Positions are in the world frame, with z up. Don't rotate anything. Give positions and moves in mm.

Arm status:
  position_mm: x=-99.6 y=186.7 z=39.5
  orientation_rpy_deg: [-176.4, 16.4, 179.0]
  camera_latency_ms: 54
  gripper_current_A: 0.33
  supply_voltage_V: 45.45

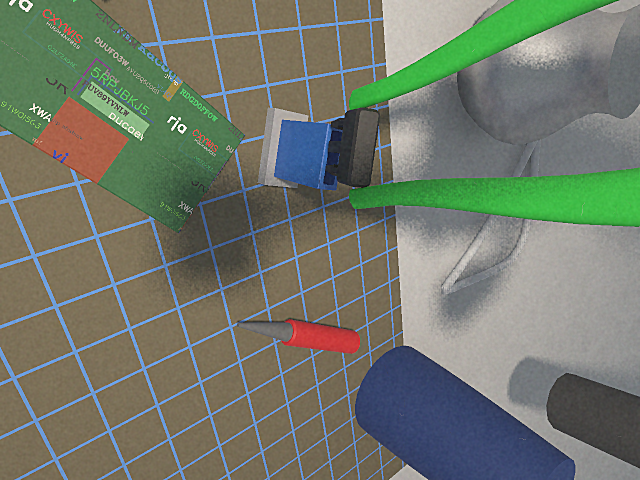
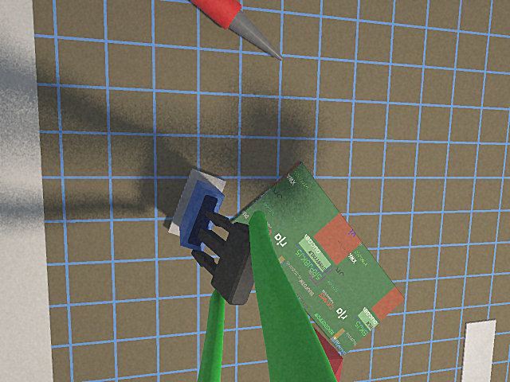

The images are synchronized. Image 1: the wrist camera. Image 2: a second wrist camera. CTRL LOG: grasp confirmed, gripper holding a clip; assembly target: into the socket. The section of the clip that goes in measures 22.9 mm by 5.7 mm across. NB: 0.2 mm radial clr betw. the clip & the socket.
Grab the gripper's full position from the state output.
x=-99.6 y=186.7 z=39.5
